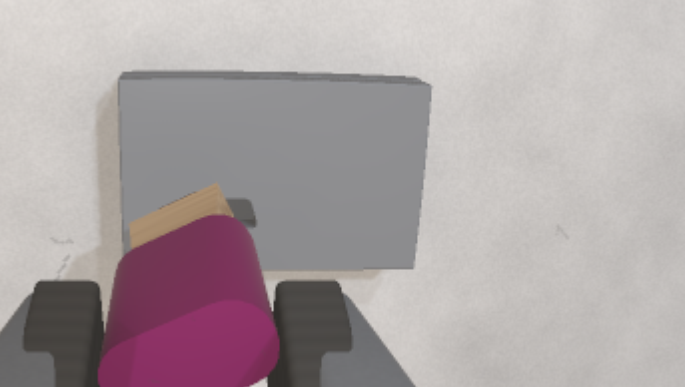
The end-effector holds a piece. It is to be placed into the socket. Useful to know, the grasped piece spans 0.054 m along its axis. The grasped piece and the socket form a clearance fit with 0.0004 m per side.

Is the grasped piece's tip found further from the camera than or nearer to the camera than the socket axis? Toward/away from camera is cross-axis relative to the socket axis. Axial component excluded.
nearer
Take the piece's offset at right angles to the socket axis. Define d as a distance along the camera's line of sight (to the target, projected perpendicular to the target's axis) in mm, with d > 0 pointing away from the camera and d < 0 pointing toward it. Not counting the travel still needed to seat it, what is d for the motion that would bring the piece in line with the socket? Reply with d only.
4
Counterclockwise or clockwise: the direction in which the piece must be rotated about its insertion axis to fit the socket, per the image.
clockwise
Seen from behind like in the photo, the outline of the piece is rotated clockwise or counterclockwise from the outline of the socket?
counterclockwise
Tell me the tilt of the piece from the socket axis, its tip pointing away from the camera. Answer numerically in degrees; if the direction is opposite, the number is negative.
-1.0
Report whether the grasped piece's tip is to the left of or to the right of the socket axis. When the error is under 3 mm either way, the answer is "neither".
left
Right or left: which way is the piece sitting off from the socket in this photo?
left
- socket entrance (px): (228, 213)
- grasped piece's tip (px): (183, 211)
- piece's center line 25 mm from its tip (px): (185, 265)
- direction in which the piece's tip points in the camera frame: [-0.02, -0.39, 0.92]
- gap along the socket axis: 10 mm
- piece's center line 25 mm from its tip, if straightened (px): (182, 263)
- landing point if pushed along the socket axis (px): (183, 196)
